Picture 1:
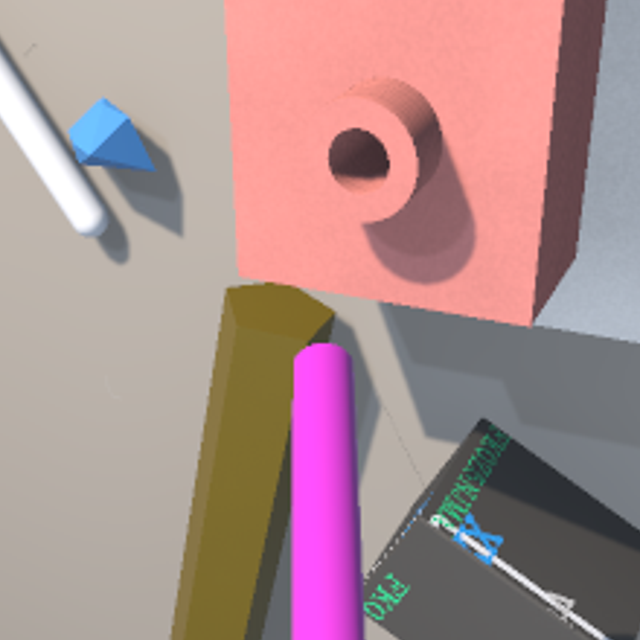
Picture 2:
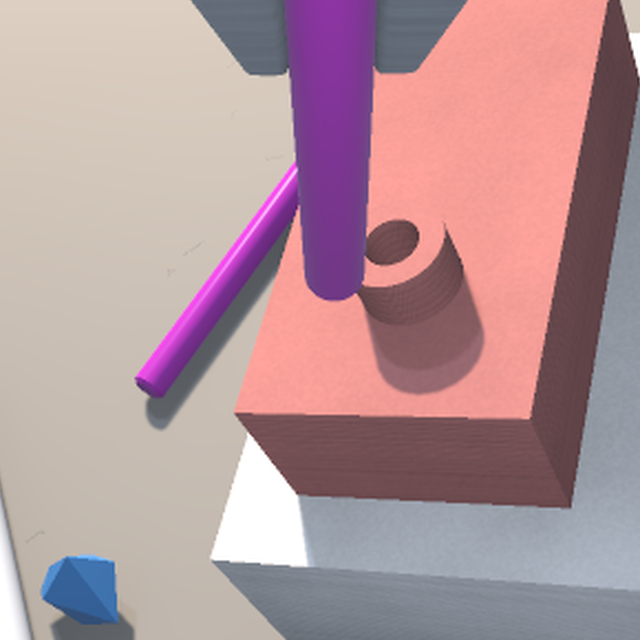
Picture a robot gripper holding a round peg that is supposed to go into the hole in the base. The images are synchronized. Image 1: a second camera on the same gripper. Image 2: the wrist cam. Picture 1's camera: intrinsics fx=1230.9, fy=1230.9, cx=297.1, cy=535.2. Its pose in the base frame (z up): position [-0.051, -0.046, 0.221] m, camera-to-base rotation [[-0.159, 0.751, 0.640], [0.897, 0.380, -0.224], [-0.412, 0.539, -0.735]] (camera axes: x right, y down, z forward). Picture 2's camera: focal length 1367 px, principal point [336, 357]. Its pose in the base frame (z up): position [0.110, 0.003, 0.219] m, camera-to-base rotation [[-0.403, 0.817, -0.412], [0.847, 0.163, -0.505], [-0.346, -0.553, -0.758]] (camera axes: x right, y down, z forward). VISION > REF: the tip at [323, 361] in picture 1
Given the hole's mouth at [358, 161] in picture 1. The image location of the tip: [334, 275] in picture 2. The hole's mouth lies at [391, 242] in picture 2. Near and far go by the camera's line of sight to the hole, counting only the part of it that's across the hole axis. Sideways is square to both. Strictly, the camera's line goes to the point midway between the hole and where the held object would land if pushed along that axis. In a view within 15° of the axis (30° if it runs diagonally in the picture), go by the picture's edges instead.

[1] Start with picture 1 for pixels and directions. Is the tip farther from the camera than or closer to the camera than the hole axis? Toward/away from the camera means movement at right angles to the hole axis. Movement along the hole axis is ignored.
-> Farther
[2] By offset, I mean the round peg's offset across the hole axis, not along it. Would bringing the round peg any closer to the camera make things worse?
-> No
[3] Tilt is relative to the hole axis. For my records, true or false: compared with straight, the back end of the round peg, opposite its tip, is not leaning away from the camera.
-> True
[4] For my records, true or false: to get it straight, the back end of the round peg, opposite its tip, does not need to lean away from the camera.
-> False
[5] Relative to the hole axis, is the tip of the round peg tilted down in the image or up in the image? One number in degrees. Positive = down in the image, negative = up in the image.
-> -27
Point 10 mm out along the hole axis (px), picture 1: [327, 187]
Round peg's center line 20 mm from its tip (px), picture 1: [325, 480]
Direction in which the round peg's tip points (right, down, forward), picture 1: [0.00, -0.77, 0.64]
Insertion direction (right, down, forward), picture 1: [0.41, -0.54, 0.73]
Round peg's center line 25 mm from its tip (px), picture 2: [333, 195]
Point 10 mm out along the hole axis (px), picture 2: [368, 197]
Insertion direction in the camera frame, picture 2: [0.35, 0.55, 0.76]
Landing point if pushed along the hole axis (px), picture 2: [380, 353]
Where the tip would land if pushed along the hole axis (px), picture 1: [375, 304]
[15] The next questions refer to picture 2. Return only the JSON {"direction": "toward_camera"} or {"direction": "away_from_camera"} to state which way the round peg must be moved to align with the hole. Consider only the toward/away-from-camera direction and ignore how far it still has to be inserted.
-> {"direction": "away_from_camera"}
